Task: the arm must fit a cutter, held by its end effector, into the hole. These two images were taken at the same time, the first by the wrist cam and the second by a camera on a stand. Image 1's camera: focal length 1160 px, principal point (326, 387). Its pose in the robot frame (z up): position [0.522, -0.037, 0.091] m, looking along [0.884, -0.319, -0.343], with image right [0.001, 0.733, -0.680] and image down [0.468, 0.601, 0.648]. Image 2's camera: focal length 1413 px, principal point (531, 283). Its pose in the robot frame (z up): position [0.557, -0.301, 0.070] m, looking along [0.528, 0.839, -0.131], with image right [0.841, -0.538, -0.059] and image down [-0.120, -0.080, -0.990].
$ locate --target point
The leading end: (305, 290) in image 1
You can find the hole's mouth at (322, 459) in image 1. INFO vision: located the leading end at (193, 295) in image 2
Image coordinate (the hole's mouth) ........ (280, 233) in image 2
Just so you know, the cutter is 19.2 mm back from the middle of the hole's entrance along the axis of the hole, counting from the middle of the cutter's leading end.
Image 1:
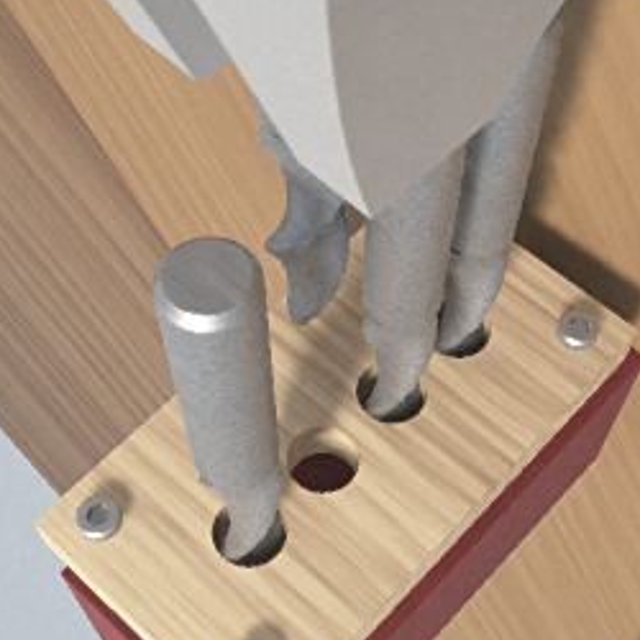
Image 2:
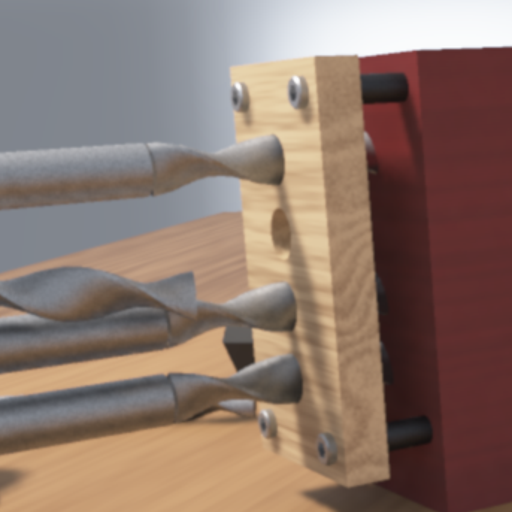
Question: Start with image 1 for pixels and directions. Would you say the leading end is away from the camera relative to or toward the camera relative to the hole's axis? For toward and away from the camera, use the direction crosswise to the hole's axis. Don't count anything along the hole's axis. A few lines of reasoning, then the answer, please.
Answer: Image 1: leading end at (305, 290), hole at (322, 459)
Image 2: leading end at (193, 295), hole at (280, 233)
Let g be the gap along the axis, d the offset away from image 1's camera, and s the offset to the right in image 1
s ≈ -1.5 mm
In image 1 it looks 18.6 mm out along the axis: 0.41 g + 0.91 d + 0.01 s = 18.6
In image 2 it looks 14.6 mm out along the axis: 0.93 g - 0.24 d + 0.29 s = 14.6
Solving: g = 19.2 mm, d = 11.8 mm
Final answer: Away

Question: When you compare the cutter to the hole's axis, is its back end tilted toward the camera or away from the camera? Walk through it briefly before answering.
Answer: Leading end at (305, 290)
20 mm back along its center line: (307, 209)
If it were straight, that would be at (302, 175)
The difference has a component of 32.2 px toward the camera
At about 8.56 px/mm, that's 32.2 / 8.56 = 3.8 mm
Its back end leans asin(3.8 / 20) = 11° that way, so its leading end points away from the camera
Final answer: Toward
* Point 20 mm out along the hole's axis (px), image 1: (322, 380)
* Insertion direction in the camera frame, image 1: [0.00, 0.47, 0.88]
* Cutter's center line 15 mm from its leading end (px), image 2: (94, 294)
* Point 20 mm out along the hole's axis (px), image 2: (165, 246)
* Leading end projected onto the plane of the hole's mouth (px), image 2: (306, 280)
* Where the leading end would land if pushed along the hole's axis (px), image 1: (308, 373)

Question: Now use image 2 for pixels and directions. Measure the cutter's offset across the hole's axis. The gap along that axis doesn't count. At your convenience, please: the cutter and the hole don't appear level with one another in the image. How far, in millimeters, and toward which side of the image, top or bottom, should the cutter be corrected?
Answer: Toward the top, 8.3 mm
